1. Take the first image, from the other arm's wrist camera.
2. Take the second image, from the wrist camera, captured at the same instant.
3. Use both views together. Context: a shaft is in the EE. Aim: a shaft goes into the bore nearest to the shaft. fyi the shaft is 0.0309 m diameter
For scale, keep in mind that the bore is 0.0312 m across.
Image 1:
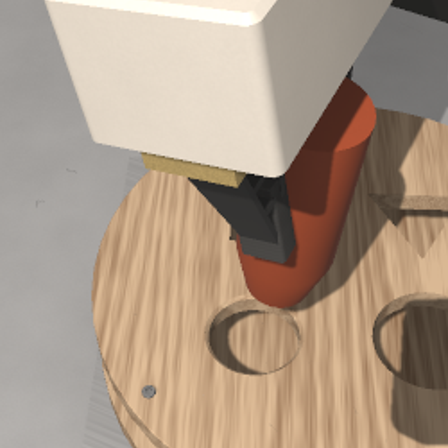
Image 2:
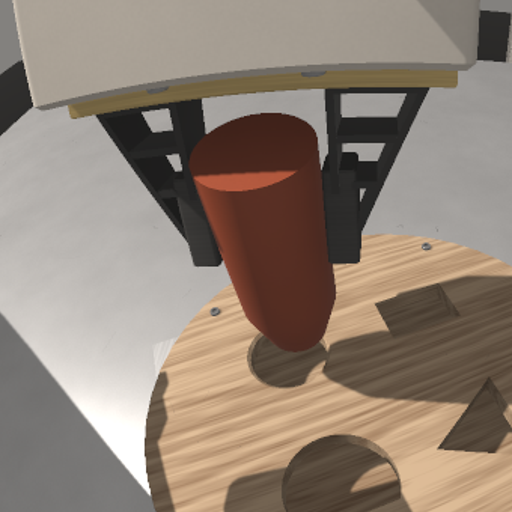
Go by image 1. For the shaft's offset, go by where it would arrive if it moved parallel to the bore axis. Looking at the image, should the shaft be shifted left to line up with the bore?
Yes
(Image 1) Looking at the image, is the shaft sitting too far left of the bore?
No
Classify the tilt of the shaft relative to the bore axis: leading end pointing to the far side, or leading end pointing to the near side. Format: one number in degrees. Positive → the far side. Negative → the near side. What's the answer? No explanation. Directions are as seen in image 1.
2
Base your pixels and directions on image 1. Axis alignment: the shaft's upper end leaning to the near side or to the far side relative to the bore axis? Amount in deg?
Near side, 2°
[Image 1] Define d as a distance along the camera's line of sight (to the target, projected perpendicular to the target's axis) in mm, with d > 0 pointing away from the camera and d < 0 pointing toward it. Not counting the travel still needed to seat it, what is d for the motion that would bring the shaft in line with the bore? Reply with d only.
-5
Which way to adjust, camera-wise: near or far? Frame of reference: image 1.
Near.
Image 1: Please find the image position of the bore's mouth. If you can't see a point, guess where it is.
[254, 333]
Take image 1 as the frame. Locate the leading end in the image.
[277, 281]
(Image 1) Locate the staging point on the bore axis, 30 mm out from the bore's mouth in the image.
[255, 278]
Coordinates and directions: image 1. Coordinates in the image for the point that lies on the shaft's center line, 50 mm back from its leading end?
[301, 176]
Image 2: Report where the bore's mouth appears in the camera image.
[288, 352]
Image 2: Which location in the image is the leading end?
[297, 326]
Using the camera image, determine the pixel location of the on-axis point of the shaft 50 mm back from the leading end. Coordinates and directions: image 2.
[270, 225]
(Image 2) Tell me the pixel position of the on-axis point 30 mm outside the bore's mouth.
[274, 302]
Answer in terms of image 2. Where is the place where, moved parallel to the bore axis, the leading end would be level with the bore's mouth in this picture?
[305, 362]
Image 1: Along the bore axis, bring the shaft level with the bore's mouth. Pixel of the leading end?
[275, 321]
